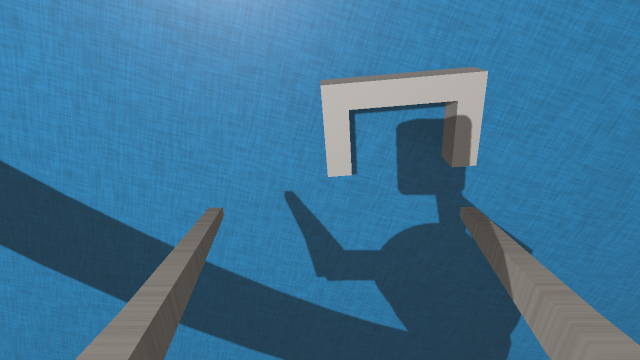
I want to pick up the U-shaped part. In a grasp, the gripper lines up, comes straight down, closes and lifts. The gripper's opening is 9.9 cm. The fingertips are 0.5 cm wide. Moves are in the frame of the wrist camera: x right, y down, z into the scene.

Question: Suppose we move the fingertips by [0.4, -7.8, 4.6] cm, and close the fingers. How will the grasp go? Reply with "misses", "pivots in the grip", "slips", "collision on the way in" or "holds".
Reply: misses
